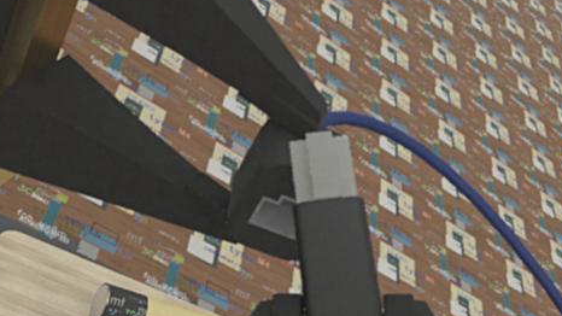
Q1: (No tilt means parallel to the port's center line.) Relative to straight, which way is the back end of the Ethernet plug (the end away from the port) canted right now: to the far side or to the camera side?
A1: Far side

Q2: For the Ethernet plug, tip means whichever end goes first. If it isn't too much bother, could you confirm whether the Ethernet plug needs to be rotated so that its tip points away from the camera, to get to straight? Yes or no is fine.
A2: Yes

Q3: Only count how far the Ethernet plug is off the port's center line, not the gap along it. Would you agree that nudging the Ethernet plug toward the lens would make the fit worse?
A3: Yes

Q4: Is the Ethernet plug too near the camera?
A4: Yes

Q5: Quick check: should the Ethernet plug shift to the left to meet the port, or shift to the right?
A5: It should shift to the left.

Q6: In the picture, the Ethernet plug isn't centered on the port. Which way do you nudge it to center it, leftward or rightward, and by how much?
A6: Leftward, 6.5 mm

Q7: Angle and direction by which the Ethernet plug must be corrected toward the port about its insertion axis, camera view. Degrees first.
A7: 29° clockwise

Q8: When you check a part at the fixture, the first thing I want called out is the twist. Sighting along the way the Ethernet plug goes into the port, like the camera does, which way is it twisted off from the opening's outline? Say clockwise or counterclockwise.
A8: counterclockwise

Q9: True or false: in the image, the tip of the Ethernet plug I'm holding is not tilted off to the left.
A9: False

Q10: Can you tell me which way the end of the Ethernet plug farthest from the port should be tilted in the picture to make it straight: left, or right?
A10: Left
